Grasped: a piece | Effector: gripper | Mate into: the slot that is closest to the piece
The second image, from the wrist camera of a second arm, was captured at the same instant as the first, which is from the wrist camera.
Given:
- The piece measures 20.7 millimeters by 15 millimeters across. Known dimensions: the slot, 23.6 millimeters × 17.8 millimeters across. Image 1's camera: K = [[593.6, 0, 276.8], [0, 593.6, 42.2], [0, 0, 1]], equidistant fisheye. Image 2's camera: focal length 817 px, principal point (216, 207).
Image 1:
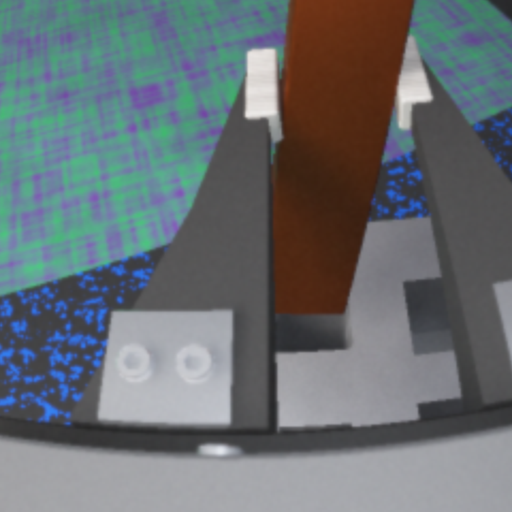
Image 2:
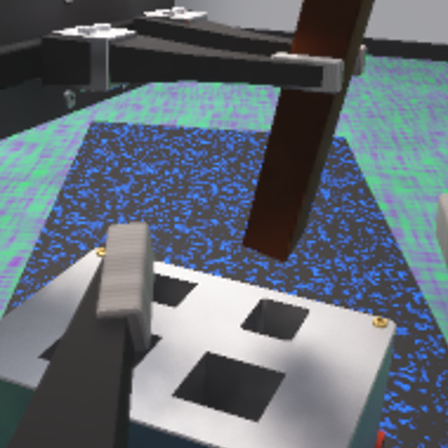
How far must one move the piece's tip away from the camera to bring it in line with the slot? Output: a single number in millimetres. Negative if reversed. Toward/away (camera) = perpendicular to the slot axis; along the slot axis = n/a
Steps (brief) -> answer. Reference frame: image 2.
Image 2: tip at (273, 238), slot at (275, 318)
Image 1: tip at (302, 292), slot at (311, 325)
Let g be the gap along the axis, d the offset away from image 2's camera, and s the offset to the right in image 2
s ≈ -3.5 mm
In image 2 it looks 25.4 mm out along the axis: 0.87 g + 0.5 d = 25.4
In image 1 it looks -1.7 mm across the axis (right is positive): -0.97 d - 0.25 s = -1.7
Solving: g = 27.7 mm, d = 2.7 mm
Final answer: -2.7

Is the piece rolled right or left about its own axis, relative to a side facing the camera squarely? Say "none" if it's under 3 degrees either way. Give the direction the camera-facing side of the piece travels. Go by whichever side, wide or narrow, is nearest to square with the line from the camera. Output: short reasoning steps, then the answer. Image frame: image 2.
Across its tip, its midline runs from (252, 229) to (295, 246)
Square to the camera, that would run from (251, 231) to (296, 244)
So it's rolled about 11° left
Final answer: Left

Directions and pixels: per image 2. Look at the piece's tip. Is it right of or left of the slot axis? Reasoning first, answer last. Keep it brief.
Tip at (273, 238), slot at (275, 318)
Gap along the axis ≈ 27.8 mm
Pushed straight in, it lands at (265, 313)
Its miss has a component of 10.5 px left
Scale that way ≈ 3.02 px/mm
Offset = 10.5 / 3.02 = 3.5 mm
Final answer: Left

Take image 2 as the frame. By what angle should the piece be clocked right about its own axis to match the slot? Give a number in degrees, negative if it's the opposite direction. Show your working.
Across its tip, its midline runs from (252, 229) to (295, 246)
Matched to the slot, that would run from (252, 229) to (295, 246)
So it's rolled about 0°
Final answer: 0

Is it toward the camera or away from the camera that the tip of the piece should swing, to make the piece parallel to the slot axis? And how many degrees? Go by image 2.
Toward, 12 degrees

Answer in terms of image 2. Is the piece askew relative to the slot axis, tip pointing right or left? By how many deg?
Left, 8 degrees

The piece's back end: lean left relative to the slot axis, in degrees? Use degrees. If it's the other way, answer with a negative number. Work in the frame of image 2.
-8
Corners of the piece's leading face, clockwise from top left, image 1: (261, 269), (339, 272), (345, 316), (261, 313)
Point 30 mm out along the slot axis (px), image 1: (308, 274)
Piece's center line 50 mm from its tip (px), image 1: (328, 134)
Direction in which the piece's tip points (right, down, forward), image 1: [-0.08, 0.90, 0.44]
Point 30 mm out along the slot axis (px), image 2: (285, 236)
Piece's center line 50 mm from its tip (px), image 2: (311, 101)
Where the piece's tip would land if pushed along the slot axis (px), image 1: (305, 337)

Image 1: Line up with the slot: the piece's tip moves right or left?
Right

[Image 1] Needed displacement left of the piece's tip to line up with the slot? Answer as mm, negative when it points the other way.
-1.8
